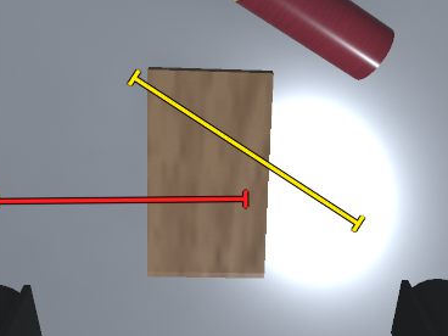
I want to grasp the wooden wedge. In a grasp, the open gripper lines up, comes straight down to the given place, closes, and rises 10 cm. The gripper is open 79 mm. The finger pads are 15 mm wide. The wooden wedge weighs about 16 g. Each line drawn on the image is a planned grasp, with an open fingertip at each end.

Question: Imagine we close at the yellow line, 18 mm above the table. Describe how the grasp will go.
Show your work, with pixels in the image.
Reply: Open fingertips: (134, 77) and (358, 223)
Way in: clear.
Between the pads: nothing. They close 5 mm short of it.
Answer: The fingers miss it, and close on air.
